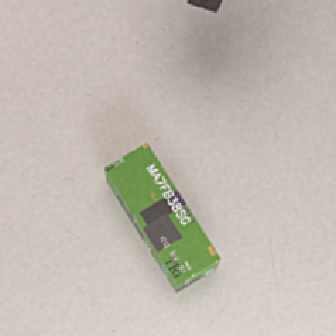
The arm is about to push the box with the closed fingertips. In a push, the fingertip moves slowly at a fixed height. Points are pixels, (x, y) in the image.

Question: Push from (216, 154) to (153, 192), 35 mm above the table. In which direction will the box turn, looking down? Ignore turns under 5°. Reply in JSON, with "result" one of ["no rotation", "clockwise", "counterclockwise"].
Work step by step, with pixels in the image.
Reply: In the image, it goes mostly left.
The center of mass is at (161, 218).
The push's line passes above the center of mass.
Pushing left, above the center of mass, turns it counterclockwise.
Answer: {"result": "counterclockwise"}
